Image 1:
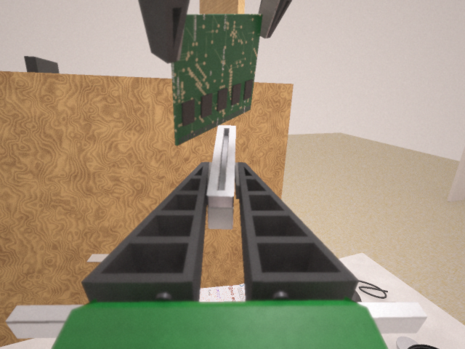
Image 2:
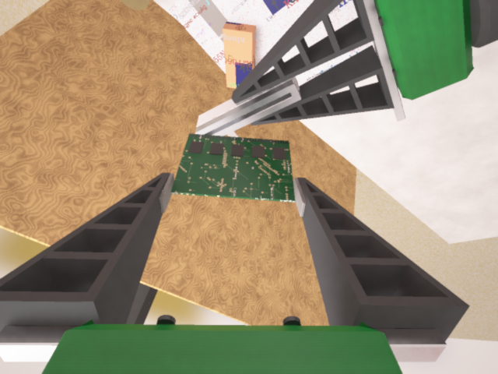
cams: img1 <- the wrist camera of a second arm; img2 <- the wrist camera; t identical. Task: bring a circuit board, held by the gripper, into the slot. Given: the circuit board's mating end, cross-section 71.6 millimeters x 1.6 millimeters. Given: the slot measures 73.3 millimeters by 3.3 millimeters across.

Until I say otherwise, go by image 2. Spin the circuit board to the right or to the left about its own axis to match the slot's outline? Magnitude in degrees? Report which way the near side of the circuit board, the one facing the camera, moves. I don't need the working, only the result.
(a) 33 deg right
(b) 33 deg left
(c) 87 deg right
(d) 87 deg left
b
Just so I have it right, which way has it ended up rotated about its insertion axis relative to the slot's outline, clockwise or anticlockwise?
Clockwise
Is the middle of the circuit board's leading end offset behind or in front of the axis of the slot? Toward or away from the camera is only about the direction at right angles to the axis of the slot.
behind
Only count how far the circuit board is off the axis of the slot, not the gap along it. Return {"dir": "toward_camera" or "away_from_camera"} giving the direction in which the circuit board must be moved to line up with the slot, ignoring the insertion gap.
{"dir": "toward_camera"}
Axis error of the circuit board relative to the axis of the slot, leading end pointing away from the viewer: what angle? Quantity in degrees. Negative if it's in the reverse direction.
3
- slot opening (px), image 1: (224, 153)
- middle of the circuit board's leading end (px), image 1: (218, 124)
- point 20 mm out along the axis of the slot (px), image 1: (224, 122)
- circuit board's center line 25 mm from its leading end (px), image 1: (221, 82)
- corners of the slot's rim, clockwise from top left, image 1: (224, 128), (229, 128), (224, 189), (217, 189)
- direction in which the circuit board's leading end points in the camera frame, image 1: [-0.08, 0.82, 0.57]
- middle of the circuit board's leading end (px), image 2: (239, 137)
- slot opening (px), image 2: (245, 117)
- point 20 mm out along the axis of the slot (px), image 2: (244, 134)
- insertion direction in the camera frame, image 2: [0.01, -0.75, 0.66]
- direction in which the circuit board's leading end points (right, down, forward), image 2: [0.04, -0.72, 0.70]
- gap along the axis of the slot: 15.6 mm
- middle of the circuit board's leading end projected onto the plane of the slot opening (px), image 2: (239, 124)
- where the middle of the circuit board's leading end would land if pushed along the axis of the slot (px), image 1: (218, 147)
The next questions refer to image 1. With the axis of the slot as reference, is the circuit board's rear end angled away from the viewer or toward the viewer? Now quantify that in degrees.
0 deg
